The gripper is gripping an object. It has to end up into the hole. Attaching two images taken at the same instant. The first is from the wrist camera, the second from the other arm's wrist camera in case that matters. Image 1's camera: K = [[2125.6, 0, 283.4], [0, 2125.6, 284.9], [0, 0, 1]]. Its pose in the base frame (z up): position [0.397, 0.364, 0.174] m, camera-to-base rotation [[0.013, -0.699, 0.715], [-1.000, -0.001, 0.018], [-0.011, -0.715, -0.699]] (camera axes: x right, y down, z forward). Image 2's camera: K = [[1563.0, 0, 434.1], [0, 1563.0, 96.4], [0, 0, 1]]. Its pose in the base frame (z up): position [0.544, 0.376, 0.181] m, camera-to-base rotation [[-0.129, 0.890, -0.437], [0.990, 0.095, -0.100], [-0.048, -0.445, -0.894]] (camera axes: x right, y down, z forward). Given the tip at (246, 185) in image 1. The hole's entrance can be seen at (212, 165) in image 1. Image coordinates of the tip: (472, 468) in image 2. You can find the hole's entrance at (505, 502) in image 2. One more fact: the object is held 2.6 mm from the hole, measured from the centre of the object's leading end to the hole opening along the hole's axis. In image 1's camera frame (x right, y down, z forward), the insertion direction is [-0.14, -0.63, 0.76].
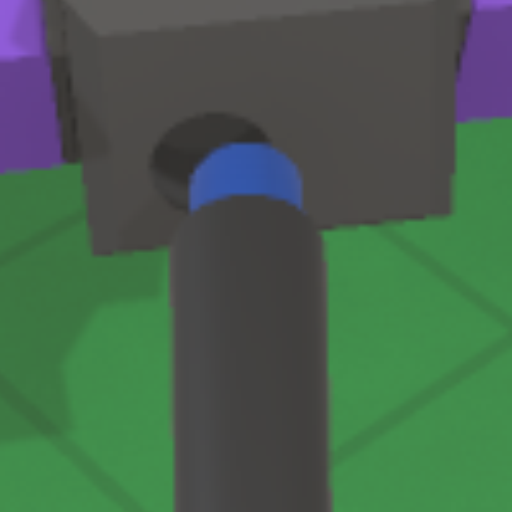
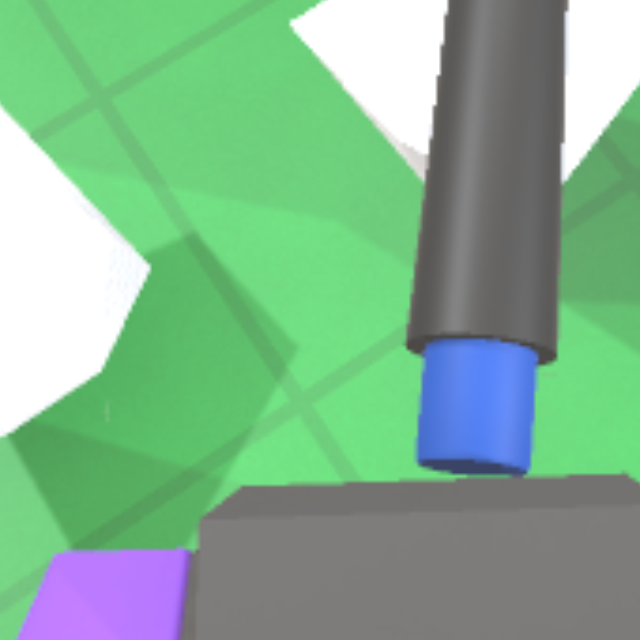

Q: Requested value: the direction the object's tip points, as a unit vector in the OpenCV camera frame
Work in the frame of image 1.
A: [-0.03, -0.63, 0.77]
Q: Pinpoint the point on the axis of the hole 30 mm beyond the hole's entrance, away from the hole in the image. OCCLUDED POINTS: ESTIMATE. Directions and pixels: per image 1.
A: (263, 430)
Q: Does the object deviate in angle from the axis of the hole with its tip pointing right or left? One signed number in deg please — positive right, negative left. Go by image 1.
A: 6.4
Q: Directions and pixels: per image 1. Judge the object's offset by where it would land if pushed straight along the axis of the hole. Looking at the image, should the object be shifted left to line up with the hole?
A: Yes
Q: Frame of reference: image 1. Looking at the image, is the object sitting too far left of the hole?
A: No
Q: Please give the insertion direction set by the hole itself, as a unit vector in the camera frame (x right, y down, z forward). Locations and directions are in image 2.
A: [0.03, 0.93, -0.37]
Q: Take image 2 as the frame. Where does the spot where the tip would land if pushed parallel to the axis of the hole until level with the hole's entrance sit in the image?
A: (473, 504)
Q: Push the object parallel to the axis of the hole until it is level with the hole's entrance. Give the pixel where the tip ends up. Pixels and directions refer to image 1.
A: (242, 166)
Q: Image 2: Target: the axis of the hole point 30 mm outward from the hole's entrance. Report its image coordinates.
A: (488, 115)
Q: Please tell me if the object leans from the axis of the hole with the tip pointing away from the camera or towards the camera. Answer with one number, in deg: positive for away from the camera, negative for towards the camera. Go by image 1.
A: 1.0
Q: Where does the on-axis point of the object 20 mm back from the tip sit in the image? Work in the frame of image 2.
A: (491, 207)
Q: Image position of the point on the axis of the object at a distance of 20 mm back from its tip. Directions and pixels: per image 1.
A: (249, 358)
